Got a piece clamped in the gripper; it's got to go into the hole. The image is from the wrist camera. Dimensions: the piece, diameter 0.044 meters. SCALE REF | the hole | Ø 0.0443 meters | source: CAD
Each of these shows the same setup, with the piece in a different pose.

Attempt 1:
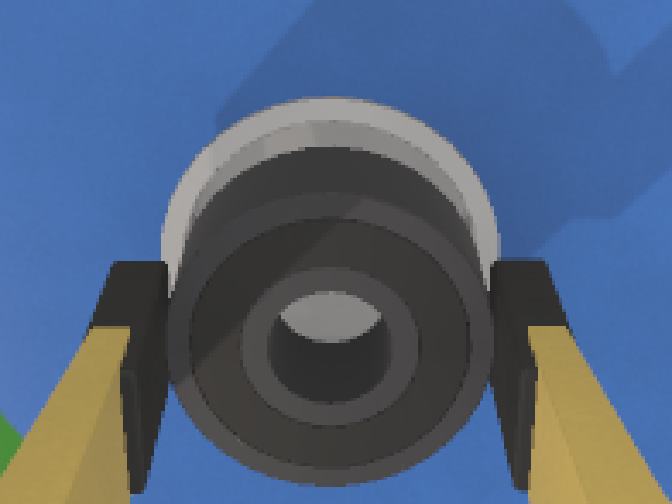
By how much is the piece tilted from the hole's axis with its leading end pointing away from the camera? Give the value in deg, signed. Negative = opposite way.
0
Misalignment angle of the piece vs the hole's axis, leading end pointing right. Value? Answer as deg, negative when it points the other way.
0
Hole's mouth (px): [330, 263]
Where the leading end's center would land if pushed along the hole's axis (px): [330, 263]

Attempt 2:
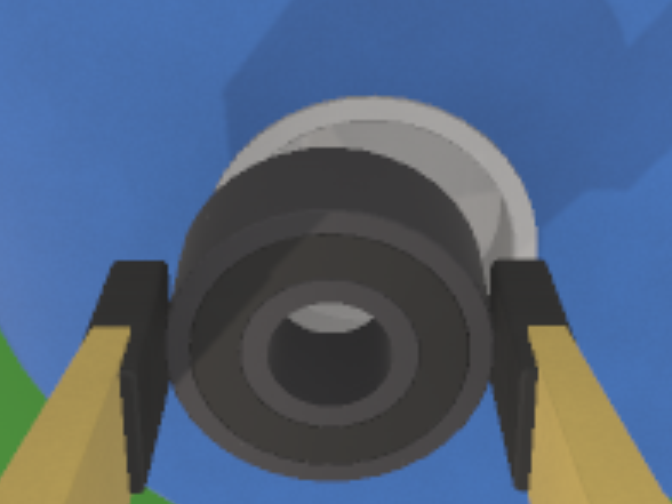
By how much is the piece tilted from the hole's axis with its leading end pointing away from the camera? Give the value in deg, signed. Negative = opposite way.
-2
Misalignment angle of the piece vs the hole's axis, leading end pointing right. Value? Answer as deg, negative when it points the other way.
0
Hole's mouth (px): [369, 256]
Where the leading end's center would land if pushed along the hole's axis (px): [331, 245]
